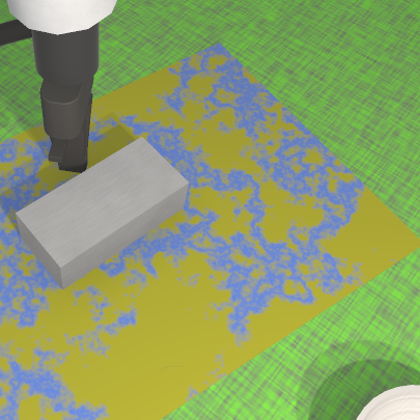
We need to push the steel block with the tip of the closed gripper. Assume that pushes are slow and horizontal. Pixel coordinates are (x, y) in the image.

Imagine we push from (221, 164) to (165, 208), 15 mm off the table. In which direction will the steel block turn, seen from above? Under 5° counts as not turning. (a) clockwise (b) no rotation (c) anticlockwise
a
